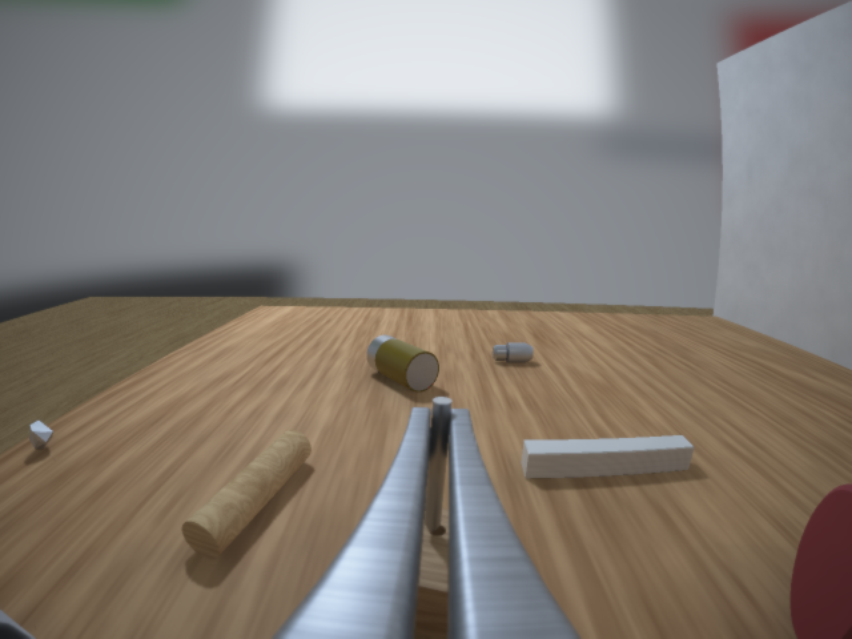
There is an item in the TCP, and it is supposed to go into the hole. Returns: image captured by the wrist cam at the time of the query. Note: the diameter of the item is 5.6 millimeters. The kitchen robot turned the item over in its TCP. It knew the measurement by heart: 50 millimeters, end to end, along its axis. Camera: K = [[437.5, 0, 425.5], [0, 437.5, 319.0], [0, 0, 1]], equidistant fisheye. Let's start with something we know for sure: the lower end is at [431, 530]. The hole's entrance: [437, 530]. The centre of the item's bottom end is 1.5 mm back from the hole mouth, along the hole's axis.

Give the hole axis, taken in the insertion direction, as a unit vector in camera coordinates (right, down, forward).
[-0.02, 0.98, 0.21]
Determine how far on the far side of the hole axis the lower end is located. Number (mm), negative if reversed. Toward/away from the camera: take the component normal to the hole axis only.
-2
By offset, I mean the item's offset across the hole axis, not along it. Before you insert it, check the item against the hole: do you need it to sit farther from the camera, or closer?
Farther
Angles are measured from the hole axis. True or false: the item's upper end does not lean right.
false
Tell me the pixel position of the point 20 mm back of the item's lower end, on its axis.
[435, 483]
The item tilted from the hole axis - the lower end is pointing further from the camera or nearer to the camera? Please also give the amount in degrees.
0.0°
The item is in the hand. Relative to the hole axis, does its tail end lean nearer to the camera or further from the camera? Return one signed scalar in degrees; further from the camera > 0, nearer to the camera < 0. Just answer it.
0.0
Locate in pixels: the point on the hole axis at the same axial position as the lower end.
[437, 527]
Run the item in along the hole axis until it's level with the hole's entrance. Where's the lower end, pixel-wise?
[431, 533]
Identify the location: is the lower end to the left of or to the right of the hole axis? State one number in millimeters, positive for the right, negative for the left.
-2
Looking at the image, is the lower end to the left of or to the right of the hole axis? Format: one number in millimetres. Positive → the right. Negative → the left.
-2
